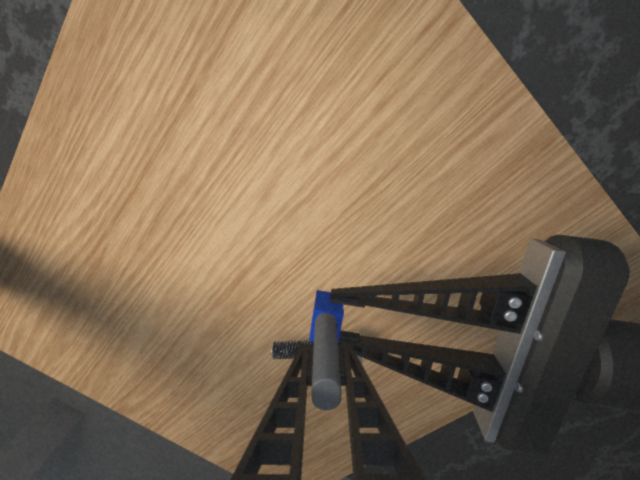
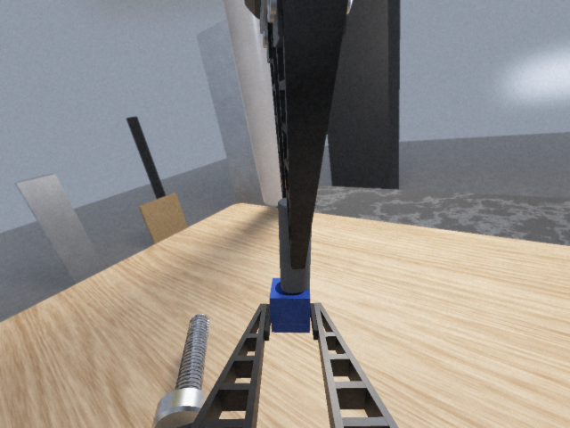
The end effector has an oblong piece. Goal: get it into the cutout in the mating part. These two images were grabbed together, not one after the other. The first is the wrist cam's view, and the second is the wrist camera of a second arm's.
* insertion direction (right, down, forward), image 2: [0.03, 0.92, 0.39]
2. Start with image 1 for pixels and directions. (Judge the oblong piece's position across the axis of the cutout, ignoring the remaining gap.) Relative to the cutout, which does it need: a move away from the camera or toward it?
away
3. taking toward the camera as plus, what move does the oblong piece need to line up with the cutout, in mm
-2.7 mm
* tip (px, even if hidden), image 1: (325, 324)
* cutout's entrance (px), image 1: (325, 328)
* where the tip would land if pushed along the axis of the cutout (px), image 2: (295, 286)
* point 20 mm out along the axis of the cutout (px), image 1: (324, 351)
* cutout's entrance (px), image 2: (290, 287)
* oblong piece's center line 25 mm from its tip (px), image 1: (326, 354)
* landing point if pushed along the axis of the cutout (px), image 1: (325, 324)
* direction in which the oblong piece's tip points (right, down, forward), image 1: [0.01, -0.29, 0.96]
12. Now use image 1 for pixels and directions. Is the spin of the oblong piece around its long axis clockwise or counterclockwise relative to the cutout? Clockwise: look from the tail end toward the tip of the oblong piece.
counterclockwise
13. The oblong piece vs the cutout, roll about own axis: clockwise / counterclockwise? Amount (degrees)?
9° counterclockwise
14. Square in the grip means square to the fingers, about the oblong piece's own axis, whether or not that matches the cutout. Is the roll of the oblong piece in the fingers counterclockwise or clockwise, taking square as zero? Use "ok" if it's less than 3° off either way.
ok
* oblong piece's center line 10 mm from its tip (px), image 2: (295, 271)
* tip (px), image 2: (295, 285)
